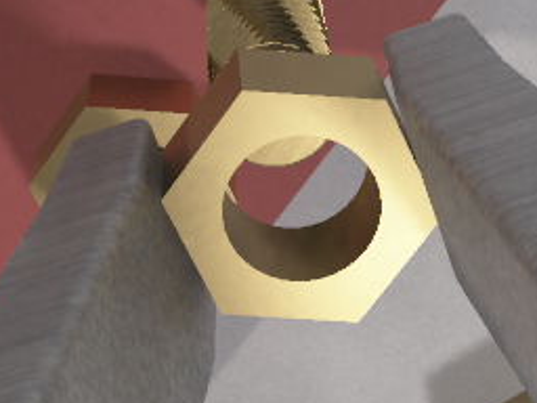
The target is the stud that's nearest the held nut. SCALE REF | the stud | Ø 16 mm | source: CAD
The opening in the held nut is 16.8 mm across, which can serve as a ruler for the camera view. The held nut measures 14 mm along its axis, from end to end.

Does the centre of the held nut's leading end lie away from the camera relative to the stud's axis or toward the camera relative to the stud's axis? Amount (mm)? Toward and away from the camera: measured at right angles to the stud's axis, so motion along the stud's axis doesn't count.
Away, 2.1 mm
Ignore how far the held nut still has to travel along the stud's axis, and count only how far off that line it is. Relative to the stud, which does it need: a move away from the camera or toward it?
toward
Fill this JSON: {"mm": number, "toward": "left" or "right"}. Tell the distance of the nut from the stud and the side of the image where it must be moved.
{"mm": 1.3, "toward": "left"}
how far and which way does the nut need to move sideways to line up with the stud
1.3 mm left
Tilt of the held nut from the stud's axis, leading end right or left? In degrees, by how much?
Left, 1 deg
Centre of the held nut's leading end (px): (293, 159)
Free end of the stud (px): (274, 108)
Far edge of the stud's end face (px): (281, 164)
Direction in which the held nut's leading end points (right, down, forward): [-0.03, -0.38, 0.93]
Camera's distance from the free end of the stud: 20.5 cm
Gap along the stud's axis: 11.1 mm
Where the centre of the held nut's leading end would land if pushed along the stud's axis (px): (288, 123)
